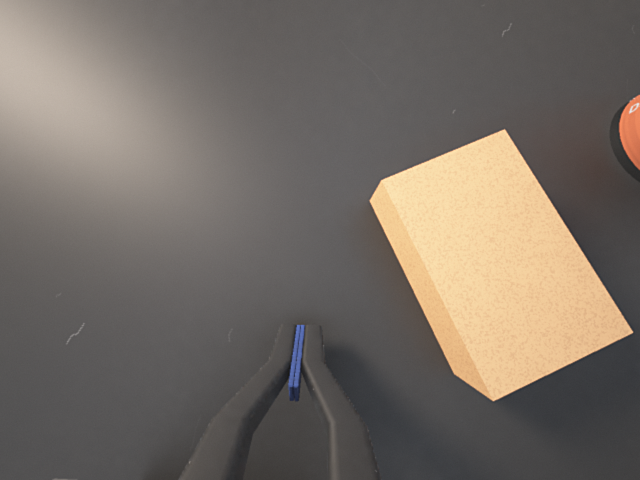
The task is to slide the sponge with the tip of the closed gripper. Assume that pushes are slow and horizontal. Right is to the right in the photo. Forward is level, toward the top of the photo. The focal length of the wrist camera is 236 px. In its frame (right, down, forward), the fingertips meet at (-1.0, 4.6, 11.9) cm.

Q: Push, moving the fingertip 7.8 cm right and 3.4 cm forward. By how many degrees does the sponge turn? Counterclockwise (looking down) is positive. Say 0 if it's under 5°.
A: 0

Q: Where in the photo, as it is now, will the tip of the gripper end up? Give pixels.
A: (450, 265)

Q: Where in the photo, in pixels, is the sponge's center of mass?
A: (478, 255)
